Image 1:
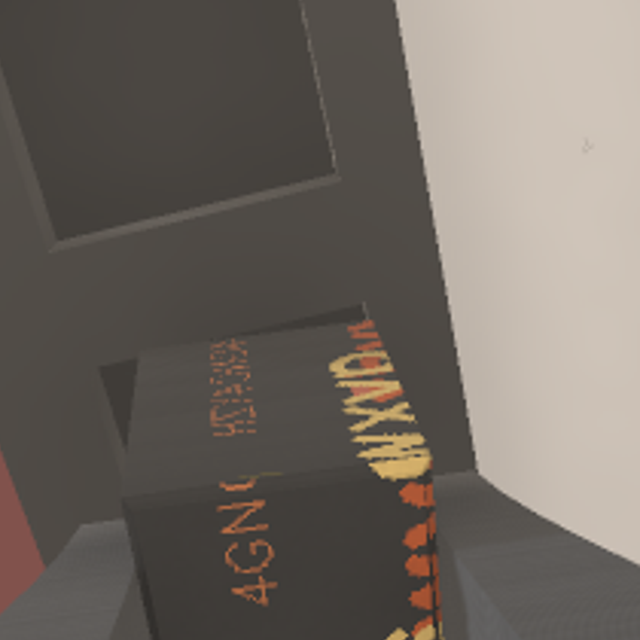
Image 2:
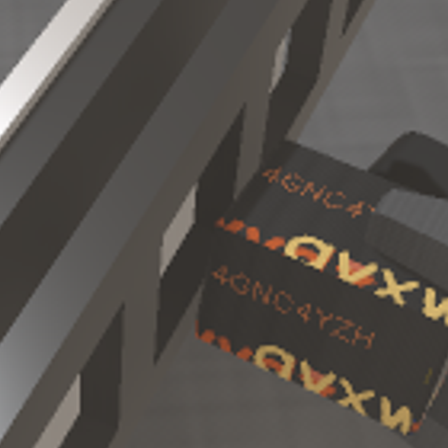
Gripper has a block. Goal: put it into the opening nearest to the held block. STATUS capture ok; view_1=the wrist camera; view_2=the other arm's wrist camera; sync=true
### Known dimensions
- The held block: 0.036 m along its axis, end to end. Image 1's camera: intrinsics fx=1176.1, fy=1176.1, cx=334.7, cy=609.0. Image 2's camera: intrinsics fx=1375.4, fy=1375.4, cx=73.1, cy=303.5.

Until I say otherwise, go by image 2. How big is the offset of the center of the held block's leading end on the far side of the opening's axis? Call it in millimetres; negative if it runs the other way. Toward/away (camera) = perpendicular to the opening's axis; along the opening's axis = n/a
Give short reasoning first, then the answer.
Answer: Image 2: leading end at [235, 236], opening at [199, 236]
Image 1: leading end at [270, 440], opening at [260, 468]
Let g be the gap along the axis, d the offset away from image 2's camera, and s the offset downward in image 2
s ≈ -1.9 mm
In image 2 it looks 5.2 mm out along the axis: 0.98 g + 0.21 d = 5.2
In image 1 it looks -3.0 mm out along the axis: 0.35 g - 0.76 d + 0.55 s = -3.0
Solving: g = 4.3 mm, d = 4.6 mm
Answer: 4.6
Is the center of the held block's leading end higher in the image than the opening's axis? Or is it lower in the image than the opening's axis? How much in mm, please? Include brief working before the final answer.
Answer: Leading end at [235, 236], opening at [199, 236]
Gap along the axis ≈ 4.3 mm
Pushed straight in, it lands at [209, 226]
Its miss has a component of 12.5 px up in the image
Scale that way ≈ 6.67 px/mm
Offset = 12.5 / 6.67 = 1.9 mm
Answer: 1.9 mm higher
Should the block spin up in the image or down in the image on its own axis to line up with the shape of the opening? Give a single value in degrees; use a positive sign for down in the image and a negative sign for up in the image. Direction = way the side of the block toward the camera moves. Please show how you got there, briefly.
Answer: Across its leading end, its midline runs from [224, 286] to [247, 182]
Matched to the opening, that would run from [227, 281] to [244, 187]
So it's rolled about 6° up in the image
Answer: 6
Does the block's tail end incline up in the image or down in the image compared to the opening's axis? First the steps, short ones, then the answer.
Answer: Leading end at [235, 236]
30 mm back along its center line: [422, 317]
If it were straight, that would be at [427, 305]
The difference has a component of 13.3 px down in the image
At about 6.94 px/mm, that's 13.3 / 6.94 = 1.9 mm
Its tail end leans asin(1.9 / 30) = 4° that way, so its leading end points up in the image
Answer: Down
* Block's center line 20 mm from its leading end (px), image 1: [282, 524]
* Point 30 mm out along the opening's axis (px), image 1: [262, 589]
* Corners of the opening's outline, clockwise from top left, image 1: [86, 370], [365, 303], [418, 558], [167, 615]
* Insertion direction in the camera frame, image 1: [-0.06, -0.46, 0.89]
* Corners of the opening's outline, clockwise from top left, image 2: [246, 100], [228, 236], [153, 368], [163, 236]
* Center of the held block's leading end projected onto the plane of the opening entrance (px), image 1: [270, 427]
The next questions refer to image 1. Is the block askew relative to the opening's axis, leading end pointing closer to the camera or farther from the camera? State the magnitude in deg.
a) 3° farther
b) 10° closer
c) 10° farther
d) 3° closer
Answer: d
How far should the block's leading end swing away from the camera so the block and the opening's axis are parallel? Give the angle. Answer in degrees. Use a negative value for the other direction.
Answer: 3
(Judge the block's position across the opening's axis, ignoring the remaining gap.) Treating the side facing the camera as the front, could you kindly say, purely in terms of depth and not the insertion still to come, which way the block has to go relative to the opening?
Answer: Toward the back
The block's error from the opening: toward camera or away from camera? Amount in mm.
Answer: Toward camera, 4.7 mm.
